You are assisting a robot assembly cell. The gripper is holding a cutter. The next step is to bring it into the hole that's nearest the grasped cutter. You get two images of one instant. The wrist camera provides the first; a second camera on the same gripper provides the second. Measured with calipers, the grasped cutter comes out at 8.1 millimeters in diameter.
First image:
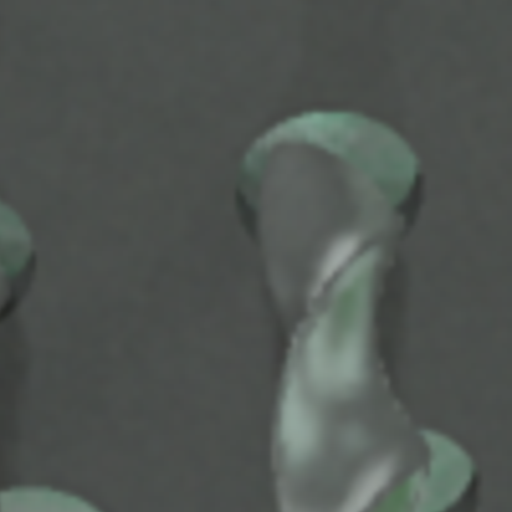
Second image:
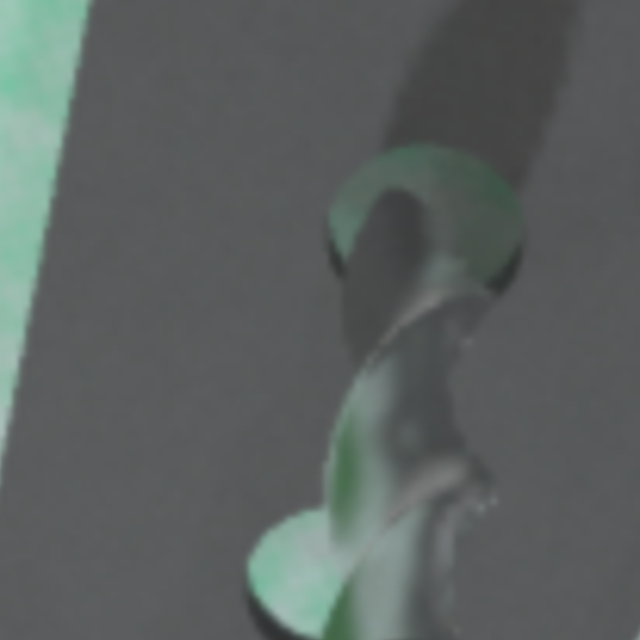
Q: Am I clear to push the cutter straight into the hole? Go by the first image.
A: Yes. It's lined up and straight, so slide it straight in.
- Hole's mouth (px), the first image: [329, 192]
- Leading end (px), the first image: [328, 183]
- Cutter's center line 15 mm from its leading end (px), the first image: [342, 342]
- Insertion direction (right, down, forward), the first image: [-0.07, -0.65, 0.76]
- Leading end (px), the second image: [421, 250]
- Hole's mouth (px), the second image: [425, 236]
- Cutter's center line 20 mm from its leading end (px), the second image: [415, 417]
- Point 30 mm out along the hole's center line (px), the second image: [415, 499]
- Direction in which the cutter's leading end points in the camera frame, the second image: [0.02, -0.45, 0.89]
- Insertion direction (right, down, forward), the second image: [0.03, -0.45, 0.89]
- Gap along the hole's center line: 0 mm
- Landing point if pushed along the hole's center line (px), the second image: [421, 249]
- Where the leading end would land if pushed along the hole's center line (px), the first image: [328, 181]
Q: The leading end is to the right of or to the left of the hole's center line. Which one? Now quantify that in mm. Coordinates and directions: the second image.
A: 0 mm
